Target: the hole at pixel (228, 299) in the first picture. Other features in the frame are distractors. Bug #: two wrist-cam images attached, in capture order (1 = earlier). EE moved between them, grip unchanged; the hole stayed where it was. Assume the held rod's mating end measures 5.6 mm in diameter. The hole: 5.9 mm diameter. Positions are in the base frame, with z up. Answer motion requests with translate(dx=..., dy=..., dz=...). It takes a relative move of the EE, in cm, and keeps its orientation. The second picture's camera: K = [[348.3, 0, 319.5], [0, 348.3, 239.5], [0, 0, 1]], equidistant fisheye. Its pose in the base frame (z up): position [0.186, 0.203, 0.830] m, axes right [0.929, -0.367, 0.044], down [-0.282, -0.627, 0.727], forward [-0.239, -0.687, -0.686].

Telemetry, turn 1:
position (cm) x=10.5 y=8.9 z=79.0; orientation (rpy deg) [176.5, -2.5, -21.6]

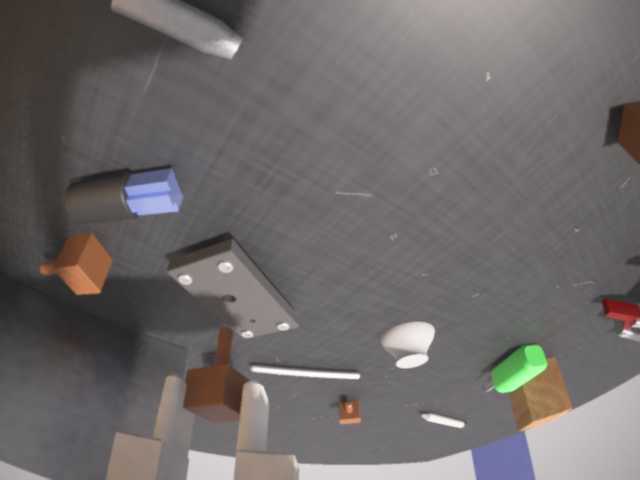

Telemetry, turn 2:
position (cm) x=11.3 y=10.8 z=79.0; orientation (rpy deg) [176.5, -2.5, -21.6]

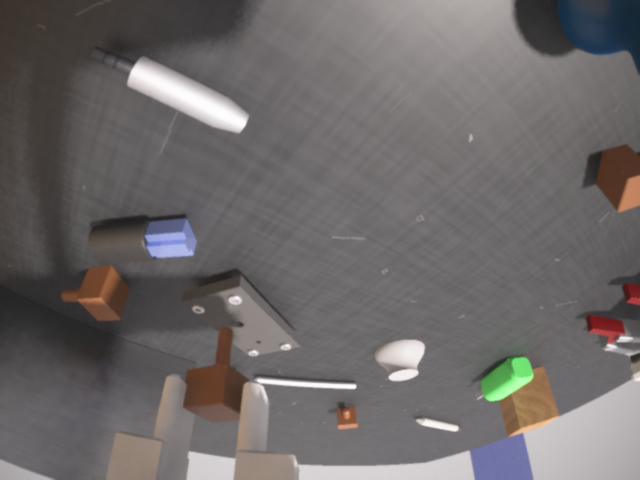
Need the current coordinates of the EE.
x=11.3 y=10.8 z=79.0

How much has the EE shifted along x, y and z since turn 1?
x=0.8 y=1.9 z=0.0

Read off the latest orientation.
[176.5, -2.5, -21.6]
